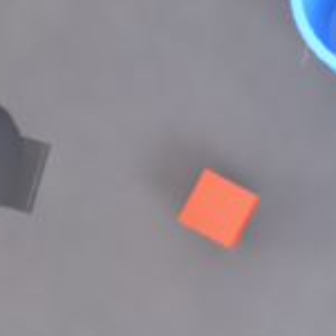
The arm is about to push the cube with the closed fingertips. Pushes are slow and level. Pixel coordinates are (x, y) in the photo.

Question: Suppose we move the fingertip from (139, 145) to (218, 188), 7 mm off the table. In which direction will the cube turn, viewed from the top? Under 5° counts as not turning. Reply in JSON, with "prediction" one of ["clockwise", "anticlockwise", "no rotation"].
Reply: {"prediction": "clockwise"}

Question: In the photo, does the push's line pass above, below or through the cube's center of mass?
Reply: Above it

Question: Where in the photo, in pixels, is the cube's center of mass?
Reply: (220, 209)

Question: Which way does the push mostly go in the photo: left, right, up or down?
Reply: right
